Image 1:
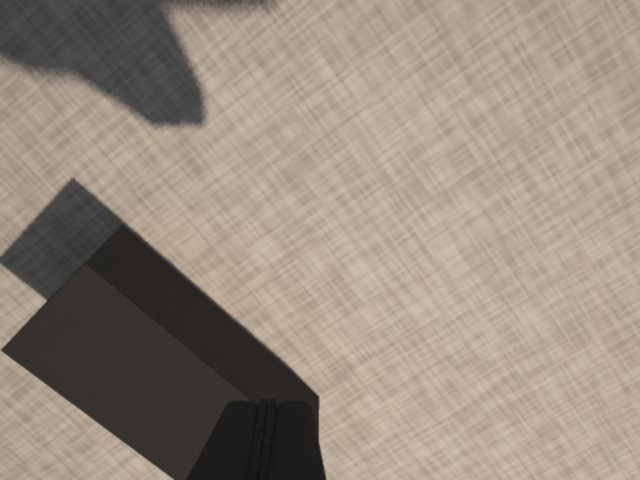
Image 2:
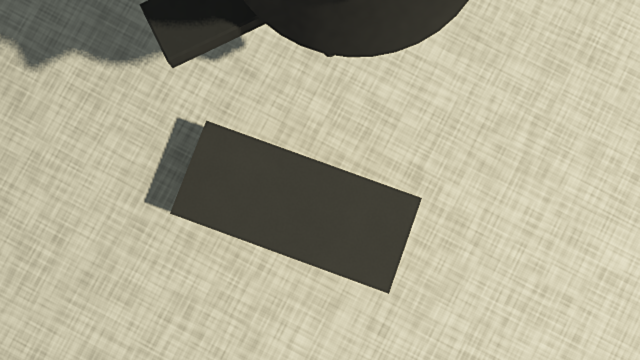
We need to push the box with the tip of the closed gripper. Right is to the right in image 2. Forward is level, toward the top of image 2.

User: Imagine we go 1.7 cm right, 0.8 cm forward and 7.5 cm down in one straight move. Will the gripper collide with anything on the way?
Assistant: No.
